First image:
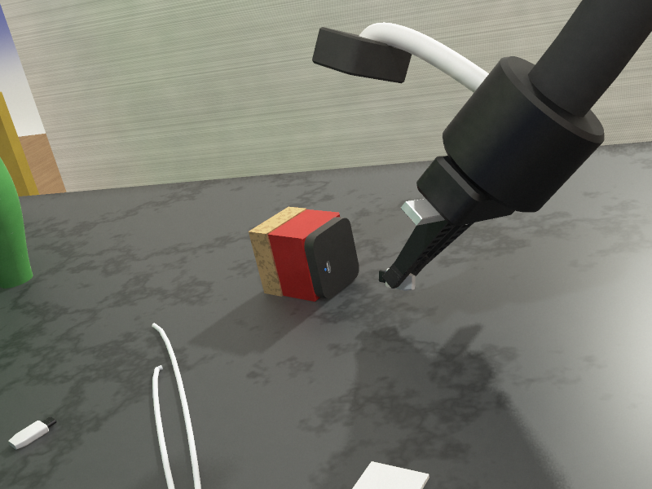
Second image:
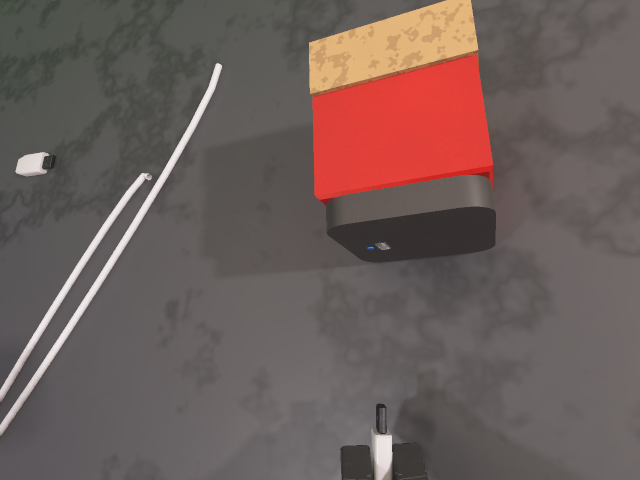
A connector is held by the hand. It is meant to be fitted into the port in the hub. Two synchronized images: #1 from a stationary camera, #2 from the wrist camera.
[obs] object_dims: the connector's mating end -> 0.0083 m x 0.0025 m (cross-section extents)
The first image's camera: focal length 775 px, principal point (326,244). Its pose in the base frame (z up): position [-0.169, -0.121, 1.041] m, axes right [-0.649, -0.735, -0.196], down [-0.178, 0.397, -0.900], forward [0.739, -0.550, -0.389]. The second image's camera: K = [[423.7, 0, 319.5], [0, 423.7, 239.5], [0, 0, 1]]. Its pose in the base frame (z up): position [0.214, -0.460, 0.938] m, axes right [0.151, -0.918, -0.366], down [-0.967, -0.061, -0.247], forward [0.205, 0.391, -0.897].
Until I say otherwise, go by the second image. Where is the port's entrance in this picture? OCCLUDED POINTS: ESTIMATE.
(383,246)
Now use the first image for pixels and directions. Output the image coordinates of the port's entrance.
(328,267)
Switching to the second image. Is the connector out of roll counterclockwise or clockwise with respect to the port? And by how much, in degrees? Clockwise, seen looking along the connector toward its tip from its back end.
clockwise, 18 deg
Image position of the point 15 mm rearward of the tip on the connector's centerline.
(381,462)
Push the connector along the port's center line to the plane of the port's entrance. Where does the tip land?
(371,246)
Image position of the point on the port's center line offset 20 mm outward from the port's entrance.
(387,308)
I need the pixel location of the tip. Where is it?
(381,405)
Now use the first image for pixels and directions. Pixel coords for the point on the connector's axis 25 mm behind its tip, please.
(409,281)
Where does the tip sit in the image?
(379,275)
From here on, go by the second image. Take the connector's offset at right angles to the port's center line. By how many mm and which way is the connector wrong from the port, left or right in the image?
3.6 mm left
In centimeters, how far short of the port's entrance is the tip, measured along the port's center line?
4.78 cm
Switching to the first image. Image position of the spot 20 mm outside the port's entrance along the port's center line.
(350,270)
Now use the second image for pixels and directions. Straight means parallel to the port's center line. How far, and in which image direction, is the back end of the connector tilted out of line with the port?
4° to the left
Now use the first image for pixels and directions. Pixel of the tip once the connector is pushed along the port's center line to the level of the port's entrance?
(325,267)
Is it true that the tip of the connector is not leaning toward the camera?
Yes
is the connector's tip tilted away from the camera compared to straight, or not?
yes
